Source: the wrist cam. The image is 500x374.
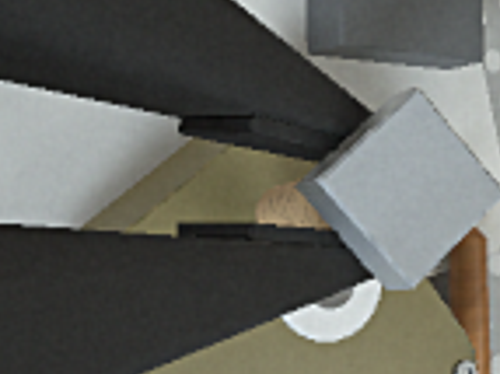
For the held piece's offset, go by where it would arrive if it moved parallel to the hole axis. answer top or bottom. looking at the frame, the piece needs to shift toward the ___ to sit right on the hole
bottom
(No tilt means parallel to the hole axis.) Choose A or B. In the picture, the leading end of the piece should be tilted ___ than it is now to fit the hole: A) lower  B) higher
B
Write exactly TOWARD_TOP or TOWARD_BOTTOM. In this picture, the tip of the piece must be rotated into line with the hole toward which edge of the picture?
TOWARD_TOP
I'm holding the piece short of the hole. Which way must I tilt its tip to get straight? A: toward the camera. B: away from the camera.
A
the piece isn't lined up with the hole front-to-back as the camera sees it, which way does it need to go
back, away from the camera
